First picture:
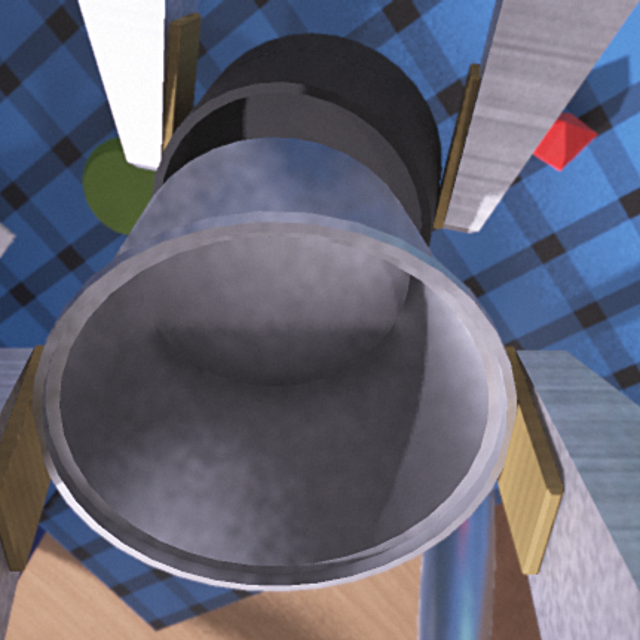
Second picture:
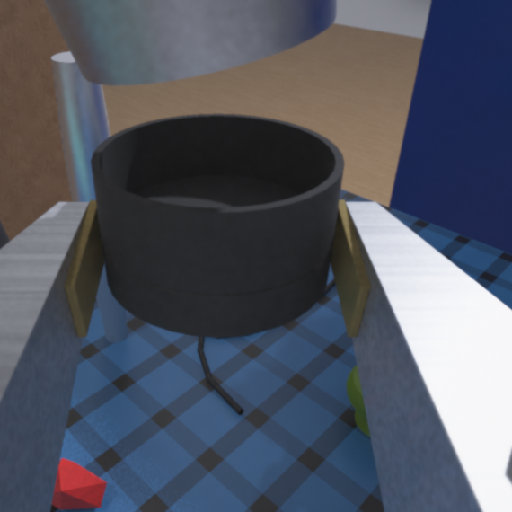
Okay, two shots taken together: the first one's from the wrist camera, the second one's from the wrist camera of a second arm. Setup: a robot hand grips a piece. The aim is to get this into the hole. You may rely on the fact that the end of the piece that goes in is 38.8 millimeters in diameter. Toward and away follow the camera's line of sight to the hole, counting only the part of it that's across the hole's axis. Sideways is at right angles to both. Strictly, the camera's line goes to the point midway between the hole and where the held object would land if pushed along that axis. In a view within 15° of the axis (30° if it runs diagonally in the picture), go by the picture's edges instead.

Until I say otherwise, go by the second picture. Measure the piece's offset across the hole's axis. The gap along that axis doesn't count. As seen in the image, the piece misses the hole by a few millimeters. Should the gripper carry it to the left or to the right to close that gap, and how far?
To the right, 1.8 mm
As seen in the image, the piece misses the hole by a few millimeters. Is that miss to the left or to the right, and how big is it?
To the left, 1.8 mm
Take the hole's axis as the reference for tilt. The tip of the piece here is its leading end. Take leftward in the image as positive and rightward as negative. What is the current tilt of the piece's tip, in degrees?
-12°
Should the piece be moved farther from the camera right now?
Yes
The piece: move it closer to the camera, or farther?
Farther
